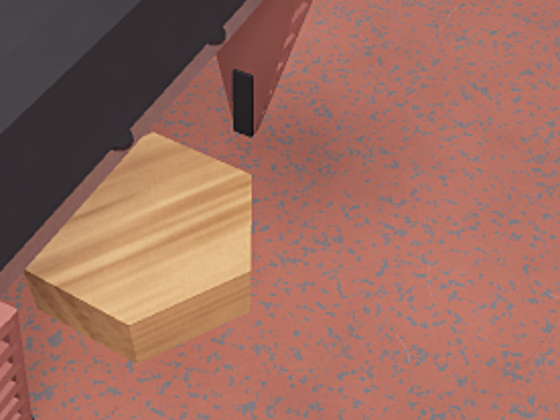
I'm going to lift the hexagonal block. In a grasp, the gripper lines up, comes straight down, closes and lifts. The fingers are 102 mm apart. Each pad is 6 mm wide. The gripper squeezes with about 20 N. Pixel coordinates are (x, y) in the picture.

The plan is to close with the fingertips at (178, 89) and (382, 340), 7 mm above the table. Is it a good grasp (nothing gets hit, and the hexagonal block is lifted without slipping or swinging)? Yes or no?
No
